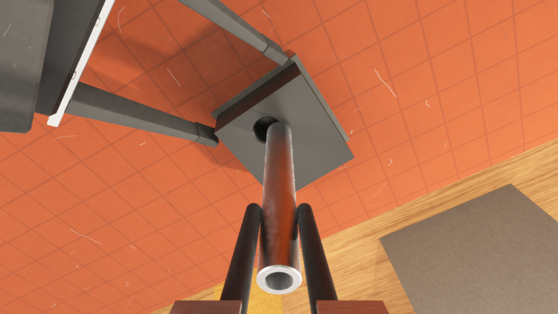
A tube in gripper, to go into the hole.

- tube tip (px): (278, 132)
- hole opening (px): (267, 130)
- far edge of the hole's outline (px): (270, 142)
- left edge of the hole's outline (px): (254, 133)
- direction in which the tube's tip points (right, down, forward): [0.00, -0.53, 0.85]
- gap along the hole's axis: 4.5 mm
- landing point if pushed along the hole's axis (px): (278, 130)
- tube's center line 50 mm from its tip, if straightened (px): (286, 168)

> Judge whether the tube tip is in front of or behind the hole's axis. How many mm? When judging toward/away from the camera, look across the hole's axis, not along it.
behind, 1.2 mm

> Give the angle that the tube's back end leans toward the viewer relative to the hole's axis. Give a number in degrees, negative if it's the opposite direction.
1.1
